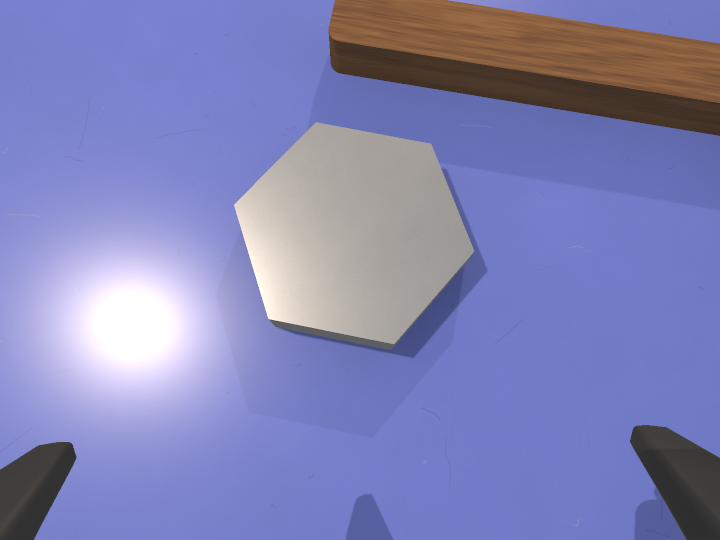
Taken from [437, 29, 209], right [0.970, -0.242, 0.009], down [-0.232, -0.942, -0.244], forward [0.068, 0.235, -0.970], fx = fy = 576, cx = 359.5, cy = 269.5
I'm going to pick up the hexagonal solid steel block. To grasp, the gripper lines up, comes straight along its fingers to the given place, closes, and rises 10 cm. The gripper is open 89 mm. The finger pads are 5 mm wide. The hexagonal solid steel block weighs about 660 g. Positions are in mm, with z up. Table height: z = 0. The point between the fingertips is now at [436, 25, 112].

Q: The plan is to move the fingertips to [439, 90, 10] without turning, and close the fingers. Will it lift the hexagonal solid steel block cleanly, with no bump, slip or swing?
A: No

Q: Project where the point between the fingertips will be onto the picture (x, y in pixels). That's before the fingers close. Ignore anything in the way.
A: [319, 244]
